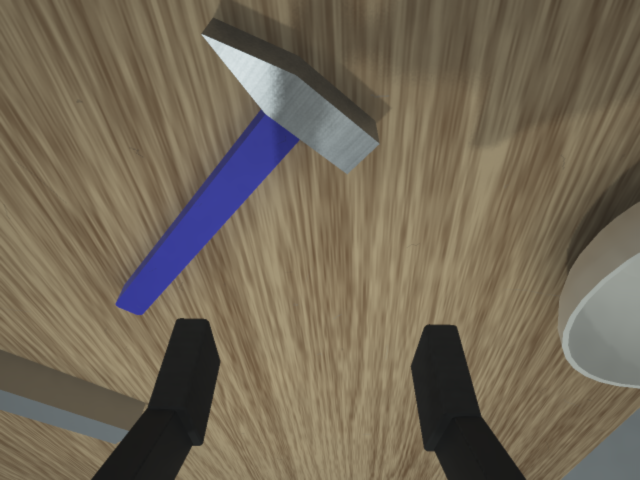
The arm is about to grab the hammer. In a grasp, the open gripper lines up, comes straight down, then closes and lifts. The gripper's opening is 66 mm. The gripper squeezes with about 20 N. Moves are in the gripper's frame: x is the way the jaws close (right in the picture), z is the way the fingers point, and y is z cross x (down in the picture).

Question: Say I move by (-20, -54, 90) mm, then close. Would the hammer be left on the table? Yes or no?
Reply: No

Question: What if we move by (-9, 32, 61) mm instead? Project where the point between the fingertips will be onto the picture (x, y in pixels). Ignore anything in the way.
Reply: (299, 271)

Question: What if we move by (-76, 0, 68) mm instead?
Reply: (149, 208)

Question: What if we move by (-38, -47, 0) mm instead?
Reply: (166, 236)

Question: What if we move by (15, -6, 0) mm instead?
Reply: (363, 335)

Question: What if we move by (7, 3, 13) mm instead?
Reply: (337, 318)

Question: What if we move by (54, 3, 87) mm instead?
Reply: (431, 194)

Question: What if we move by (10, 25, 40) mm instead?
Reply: (339, 296)
